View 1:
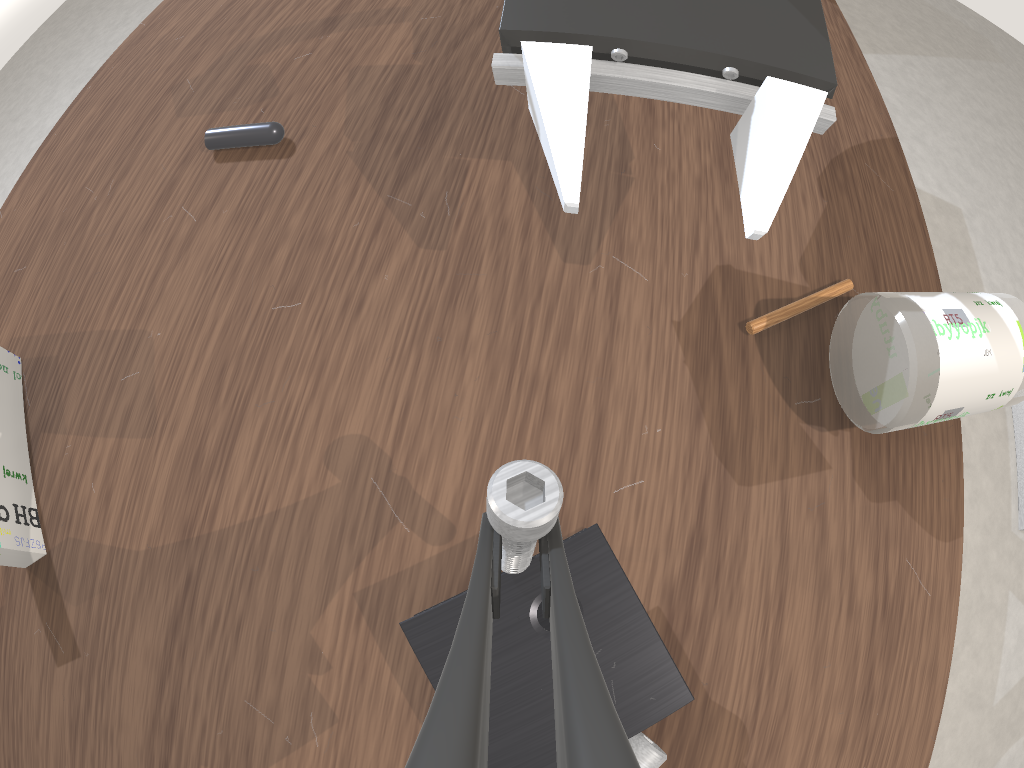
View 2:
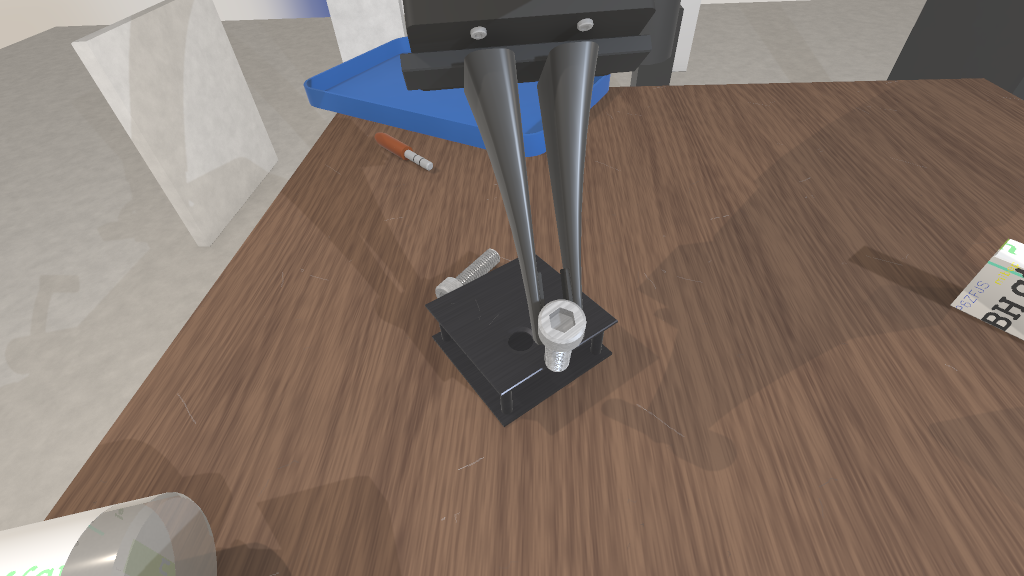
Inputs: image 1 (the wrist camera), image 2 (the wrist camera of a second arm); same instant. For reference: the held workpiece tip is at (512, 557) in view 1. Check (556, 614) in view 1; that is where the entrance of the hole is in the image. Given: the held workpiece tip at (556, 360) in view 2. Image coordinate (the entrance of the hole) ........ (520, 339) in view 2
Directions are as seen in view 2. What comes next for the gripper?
Swing the held workpiece's back end 19° to the far side, pivoting on its tip. Shift the held workpiece 15.0 mm left and 13.5 mm to the far side. Then slide it straight in.
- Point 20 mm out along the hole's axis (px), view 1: (563, 622)
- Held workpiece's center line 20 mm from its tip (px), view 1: (518, 530)
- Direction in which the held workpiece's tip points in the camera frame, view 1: [-0.06, 0.62, 0.78]
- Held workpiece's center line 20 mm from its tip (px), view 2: (559, 343)
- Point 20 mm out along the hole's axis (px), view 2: (519, 307)
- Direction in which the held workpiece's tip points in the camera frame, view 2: [0.06, 0.46, 0.89]
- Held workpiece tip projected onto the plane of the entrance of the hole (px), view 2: (556, 366)
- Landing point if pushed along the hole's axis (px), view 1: (512, 557)
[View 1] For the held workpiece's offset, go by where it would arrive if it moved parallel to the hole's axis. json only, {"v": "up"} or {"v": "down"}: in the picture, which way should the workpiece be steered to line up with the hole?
{"v": "down"}
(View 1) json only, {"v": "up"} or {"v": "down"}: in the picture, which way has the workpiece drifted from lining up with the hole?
{"v": "up"}
